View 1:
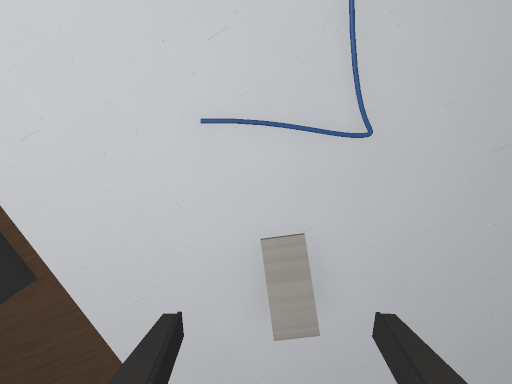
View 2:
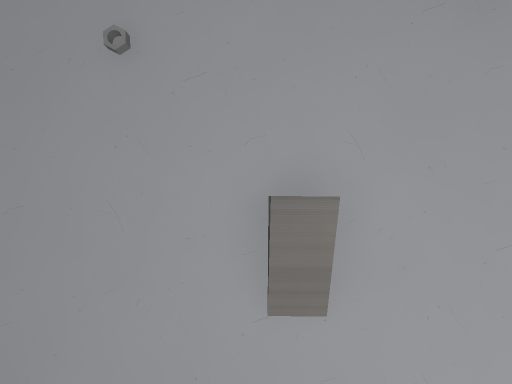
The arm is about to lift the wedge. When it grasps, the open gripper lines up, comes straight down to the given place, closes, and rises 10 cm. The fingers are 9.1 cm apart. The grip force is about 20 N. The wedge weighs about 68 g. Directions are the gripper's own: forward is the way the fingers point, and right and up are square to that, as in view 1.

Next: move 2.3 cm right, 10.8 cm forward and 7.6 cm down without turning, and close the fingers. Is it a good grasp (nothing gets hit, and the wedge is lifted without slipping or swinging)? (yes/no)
yes
